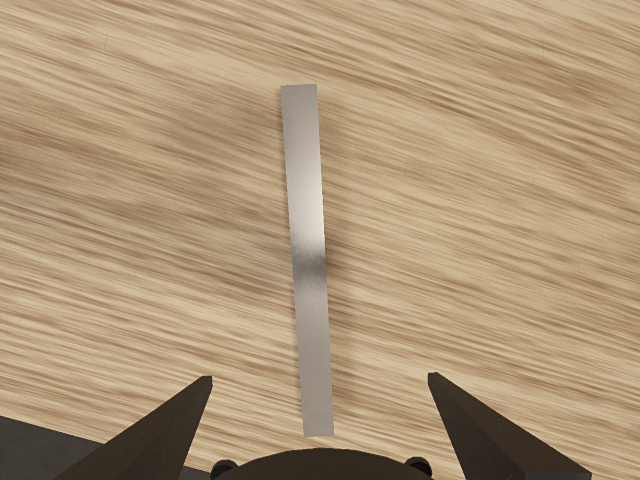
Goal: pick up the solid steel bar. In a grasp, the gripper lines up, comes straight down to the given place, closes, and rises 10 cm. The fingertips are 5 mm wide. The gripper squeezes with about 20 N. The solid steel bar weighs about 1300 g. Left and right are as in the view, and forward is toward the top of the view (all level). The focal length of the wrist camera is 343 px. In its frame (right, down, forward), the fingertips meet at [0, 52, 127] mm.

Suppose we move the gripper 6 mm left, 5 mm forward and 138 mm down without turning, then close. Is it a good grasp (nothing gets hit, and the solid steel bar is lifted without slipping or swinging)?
Yes.

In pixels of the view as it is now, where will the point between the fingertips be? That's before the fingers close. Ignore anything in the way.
[310, 272]

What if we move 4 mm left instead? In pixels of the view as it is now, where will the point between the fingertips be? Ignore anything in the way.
[310, 379]

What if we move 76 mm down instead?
[319, 307]

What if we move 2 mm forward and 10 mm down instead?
[320, 361]

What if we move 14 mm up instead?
[320, 403]

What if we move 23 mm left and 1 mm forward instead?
[258, 377]

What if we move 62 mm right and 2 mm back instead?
[486, 382]

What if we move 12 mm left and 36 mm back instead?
[288, 464]

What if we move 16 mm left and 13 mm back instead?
[278, 411]
